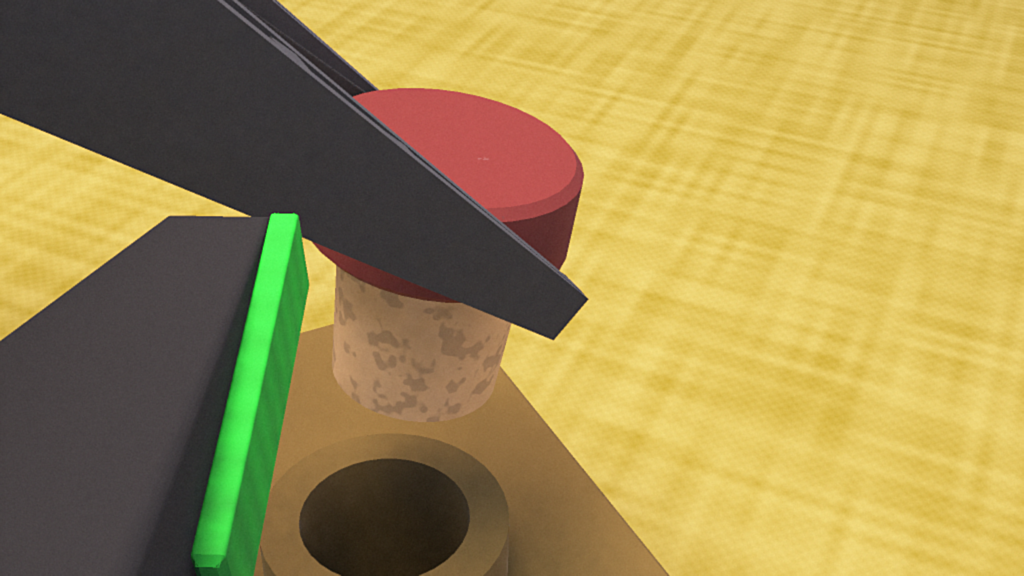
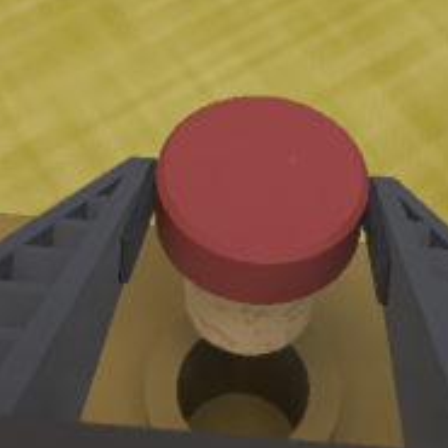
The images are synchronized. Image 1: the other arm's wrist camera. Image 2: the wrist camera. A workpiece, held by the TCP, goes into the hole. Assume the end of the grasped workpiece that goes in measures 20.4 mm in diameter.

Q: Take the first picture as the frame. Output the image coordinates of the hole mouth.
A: [384, 517]

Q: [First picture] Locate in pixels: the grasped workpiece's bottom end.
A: [414, 369]

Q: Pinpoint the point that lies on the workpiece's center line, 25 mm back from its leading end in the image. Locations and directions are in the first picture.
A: [444, 178]

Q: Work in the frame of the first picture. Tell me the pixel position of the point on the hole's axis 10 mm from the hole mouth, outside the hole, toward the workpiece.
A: [382, 457]

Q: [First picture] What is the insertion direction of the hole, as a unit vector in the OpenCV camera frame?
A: [-0.02, 0.82, 0.58]

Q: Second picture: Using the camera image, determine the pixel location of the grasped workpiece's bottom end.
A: [248, 297]

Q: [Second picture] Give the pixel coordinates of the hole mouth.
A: [243, 387]

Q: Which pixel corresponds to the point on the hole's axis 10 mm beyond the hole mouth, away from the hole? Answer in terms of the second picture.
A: [245, 360]

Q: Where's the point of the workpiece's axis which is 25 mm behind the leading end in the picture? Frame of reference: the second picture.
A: [261, 189]

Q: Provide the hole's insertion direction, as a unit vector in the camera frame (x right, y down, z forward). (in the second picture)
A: [-0.04, 0.67, 0.74]

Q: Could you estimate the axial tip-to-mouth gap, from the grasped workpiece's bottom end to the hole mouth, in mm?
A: 21.6 mm

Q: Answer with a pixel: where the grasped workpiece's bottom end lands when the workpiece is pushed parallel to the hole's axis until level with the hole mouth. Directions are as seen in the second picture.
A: [244, 359]

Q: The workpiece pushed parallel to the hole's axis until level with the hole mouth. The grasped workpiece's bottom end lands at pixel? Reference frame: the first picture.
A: [417, 504]

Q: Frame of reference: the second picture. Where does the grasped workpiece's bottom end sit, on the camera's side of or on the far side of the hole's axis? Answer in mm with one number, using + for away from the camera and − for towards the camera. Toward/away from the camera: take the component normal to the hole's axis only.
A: 4.5

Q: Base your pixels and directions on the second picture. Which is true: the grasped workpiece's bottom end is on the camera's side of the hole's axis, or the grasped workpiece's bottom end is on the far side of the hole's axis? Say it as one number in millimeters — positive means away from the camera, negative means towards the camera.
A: 4.5

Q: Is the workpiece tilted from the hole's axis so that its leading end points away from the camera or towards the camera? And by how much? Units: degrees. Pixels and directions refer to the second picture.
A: towards, 8.5 deg

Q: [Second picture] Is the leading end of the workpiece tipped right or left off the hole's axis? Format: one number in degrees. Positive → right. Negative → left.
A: -1.4

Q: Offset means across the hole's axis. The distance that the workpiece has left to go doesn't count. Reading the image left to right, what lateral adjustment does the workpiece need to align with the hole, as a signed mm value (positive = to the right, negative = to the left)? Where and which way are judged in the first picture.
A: -4.1 mm

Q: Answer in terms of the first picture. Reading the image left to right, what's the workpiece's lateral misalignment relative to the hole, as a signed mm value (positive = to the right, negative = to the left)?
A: +4.1 mm
